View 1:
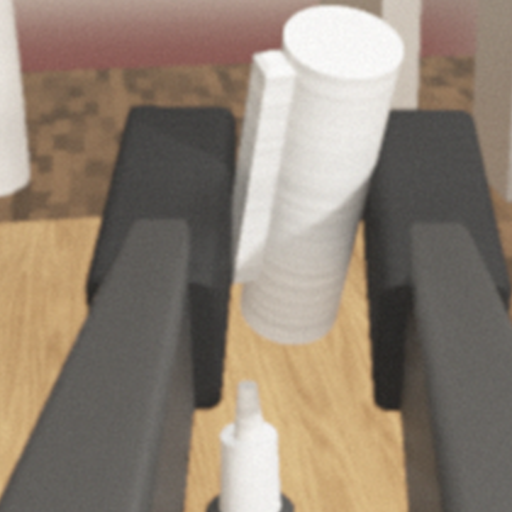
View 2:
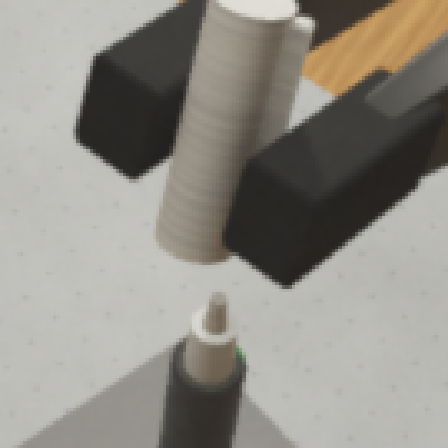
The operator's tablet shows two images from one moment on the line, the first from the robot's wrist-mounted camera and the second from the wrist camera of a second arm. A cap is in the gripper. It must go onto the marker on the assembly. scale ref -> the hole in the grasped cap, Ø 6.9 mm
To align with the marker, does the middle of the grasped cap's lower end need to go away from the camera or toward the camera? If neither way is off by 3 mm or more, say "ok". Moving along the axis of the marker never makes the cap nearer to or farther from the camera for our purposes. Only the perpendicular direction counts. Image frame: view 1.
ok
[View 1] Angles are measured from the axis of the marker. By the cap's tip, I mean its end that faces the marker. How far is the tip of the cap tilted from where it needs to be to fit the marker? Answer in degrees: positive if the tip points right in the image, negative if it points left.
-7.8°
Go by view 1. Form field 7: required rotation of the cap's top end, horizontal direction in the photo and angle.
Left, 7.8°
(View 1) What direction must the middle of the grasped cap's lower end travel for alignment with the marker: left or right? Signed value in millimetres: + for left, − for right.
4
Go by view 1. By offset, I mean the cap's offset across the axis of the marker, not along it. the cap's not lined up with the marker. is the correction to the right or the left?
to the left
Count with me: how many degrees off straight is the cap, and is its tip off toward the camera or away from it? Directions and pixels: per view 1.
23.3 degrees, away from the camera.
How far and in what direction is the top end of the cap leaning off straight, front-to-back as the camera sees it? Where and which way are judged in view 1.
23.3° toward the camera
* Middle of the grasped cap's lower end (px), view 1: [288, 308]
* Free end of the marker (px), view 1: [247, 385]
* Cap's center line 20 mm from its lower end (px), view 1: [320, 156]
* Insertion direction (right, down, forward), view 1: [-0.01, 0.94, 0.35]
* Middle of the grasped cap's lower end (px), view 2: [194, 243]
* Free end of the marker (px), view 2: [219, 298]
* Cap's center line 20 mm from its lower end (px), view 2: [230, 95]
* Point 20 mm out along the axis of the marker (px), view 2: [235, 199]
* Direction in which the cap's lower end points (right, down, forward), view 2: [-0.16, 0.88, 0.45]
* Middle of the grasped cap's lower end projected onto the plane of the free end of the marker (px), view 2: [188, 282]
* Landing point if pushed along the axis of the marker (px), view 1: [288, 381]
